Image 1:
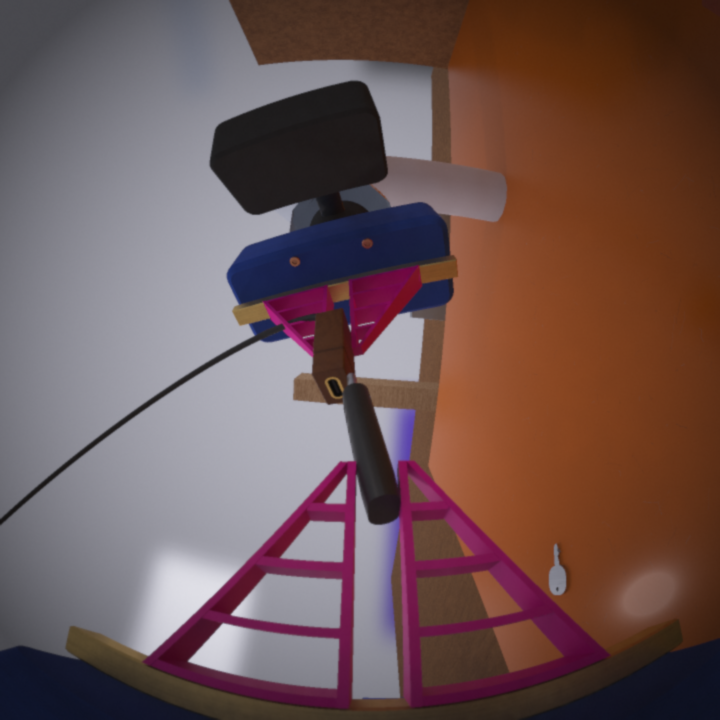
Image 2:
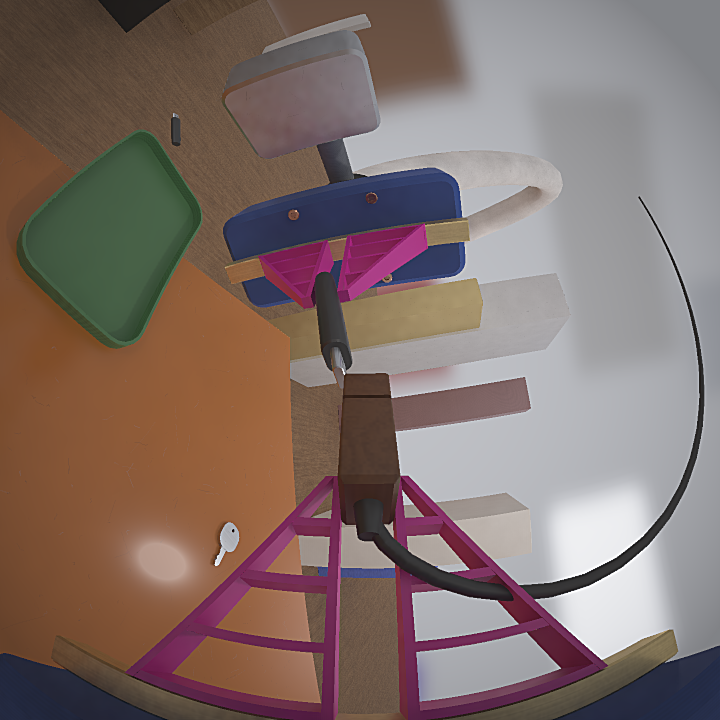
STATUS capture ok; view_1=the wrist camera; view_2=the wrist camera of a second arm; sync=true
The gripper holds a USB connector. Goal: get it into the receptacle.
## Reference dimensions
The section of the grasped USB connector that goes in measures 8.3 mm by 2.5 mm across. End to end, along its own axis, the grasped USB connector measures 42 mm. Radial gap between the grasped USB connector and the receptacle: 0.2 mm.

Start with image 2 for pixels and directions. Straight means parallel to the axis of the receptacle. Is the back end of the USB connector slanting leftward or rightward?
It slants leftward.
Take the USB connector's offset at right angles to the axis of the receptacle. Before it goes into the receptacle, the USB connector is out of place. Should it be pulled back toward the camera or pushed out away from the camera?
Pushed out
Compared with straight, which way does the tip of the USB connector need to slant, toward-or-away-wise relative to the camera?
Toward the camera
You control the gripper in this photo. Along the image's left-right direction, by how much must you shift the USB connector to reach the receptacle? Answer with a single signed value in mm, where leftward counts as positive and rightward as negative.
-6.1 mm
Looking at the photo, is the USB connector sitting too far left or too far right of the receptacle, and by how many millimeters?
Too far left, 6.1 mm
